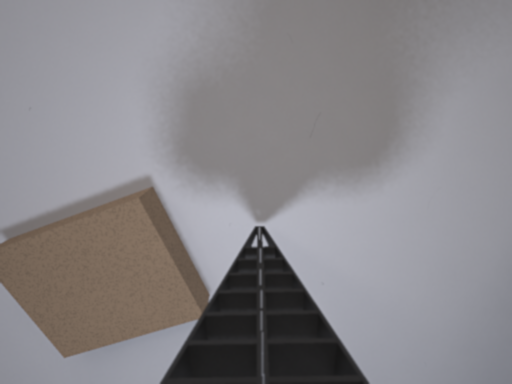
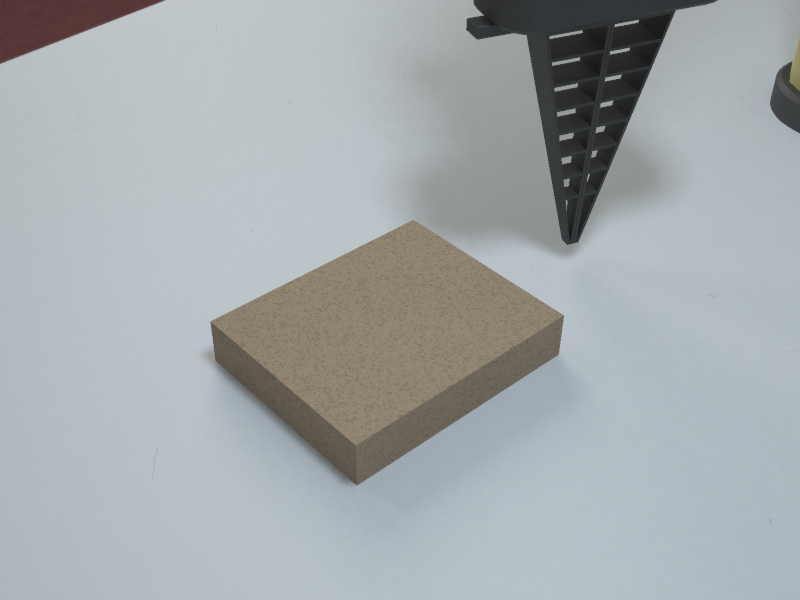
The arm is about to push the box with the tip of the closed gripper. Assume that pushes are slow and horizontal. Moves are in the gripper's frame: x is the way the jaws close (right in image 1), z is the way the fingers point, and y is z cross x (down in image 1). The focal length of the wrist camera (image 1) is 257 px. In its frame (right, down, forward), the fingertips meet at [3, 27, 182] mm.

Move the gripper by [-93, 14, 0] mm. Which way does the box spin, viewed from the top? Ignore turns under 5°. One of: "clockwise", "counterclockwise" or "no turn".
counterclockwise

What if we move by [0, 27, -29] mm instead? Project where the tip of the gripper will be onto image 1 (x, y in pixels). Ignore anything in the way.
[261, 288]

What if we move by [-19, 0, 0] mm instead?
[232, 230]
